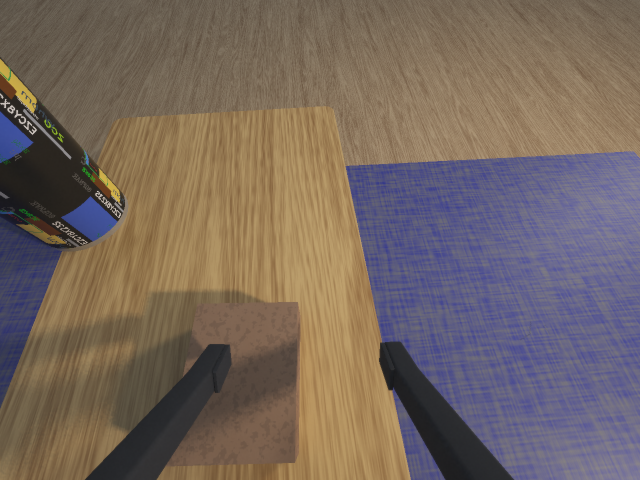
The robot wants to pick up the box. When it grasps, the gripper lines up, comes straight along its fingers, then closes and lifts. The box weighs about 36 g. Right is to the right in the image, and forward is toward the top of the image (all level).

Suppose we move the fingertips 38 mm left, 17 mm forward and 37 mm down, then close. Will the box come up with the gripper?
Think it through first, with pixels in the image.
Open fingertips: [190, 334] and [306, 332]
Their height above the table: 9 mm
Way in: clear.
The fingers overlap it by 38 mm from their tips.
Width at the pads: 58 mm
Once gripped, the pads press on it head-on.
Weight: about 36 g
Center of mass: [246, 376]
The pads can hold that.
Answer: Yes.
